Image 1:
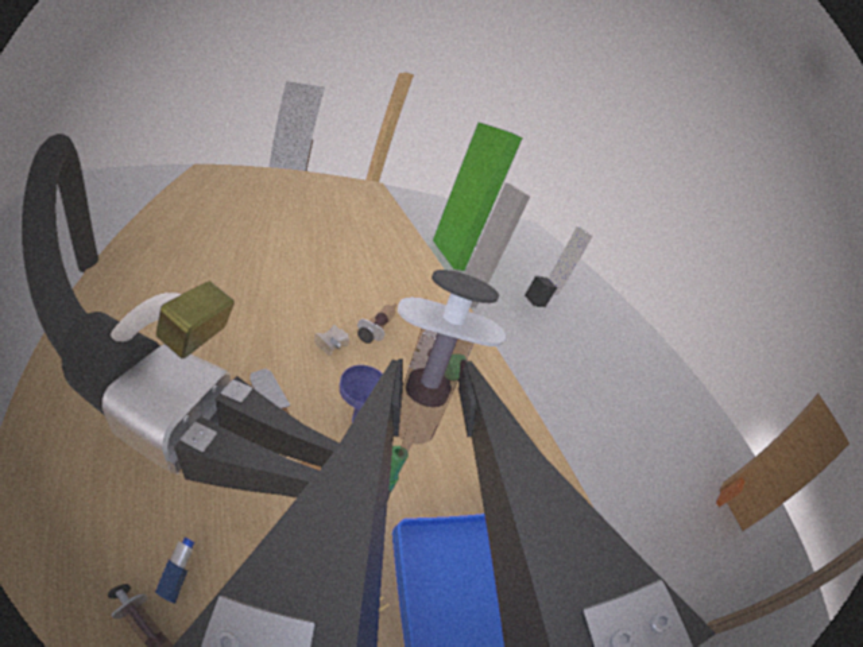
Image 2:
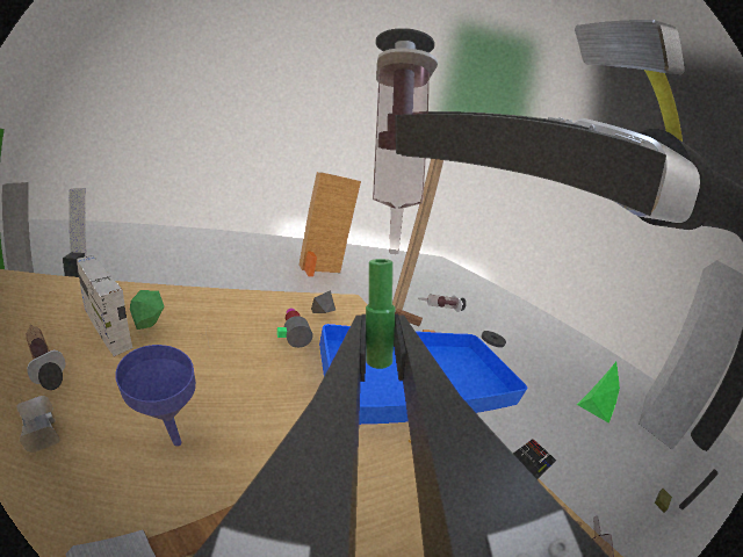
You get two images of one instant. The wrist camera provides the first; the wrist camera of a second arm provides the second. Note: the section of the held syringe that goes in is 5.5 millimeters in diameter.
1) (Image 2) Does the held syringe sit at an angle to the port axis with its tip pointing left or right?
Left

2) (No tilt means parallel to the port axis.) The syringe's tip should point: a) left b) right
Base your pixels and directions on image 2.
b

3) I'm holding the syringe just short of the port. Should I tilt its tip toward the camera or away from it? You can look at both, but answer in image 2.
Toward the camera.

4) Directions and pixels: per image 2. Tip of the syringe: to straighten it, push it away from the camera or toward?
Toward

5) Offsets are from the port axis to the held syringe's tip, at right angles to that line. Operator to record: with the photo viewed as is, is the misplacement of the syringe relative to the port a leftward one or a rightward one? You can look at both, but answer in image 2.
Rightward

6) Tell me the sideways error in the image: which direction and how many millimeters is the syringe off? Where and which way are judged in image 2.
Right, 5.7 mm
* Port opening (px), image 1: (399, 452)
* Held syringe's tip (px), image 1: (402, 456)
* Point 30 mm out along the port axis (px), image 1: (418, 414)
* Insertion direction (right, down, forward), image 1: [-0.36, 0.86, 0.36]
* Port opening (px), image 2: (381, 261)
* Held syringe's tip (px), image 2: (393, 253)
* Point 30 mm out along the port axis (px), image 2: (381, 193)
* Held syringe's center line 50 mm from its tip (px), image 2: (401, 140)
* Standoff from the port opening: 3.6 mm
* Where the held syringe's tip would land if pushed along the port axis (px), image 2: (393, 260)
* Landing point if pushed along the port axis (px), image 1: (399, 460)

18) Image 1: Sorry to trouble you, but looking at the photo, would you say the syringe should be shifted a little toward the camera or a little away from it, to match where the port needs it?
away
